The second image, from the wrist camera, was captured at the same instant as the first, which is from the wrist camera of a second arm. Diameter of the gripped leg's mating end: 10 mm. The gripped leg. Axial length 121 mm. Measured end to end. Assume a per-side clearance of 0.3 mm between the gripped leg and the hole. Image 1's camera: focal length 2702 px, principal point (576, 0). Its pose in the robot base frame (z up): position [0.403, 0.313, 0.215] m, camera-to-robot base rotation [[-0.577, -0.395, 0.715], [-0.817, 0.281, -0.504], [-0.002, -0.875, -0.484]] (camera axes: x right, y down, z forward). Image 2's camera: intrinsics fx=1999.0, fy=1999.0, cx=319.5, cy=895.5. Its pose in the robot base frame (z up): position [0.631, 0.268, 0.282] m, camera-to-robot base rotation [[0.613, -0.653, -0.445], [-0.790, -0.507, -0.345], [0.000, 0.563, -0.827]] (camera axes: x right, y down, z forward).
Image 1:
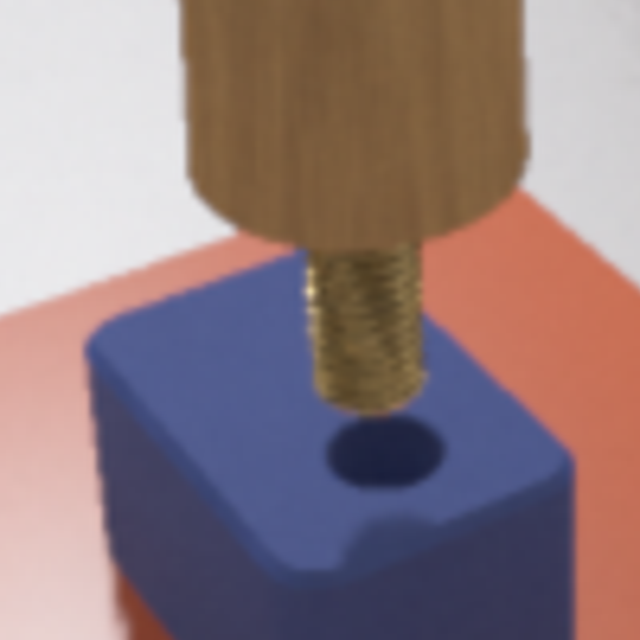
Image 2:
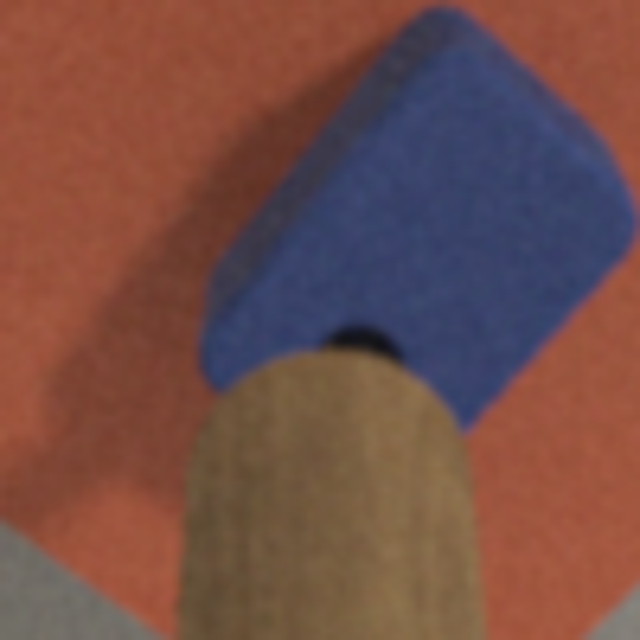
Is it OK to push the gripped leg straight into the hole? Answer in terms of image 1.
No. Shift the gripped leg 0.11 cm right and 0.32 cm farther from the camera. Then push it straight in.
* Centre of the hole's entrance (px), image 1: (385, 450)
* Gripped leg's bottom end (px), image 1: (369, 382)
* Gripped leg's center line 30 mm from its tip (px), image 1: (355, 87)
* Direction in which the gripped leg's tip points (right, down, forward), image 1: [0.00, 0.87, 0.48]
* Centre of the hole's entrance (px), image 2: (357, 371)
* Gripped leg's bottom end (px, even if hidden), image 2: (328, 405)
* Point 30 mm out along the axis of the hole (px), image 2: (362, 474)
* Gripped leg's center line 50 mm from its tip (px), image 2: (330, 608)
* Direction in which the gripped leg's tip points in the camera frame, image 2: [0.00, -0.56, 0.83]
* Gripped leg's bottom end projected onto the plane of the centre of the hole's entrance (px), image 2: (327, 373)
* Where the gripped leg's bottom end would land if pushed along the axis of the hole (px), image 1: (374, 474)
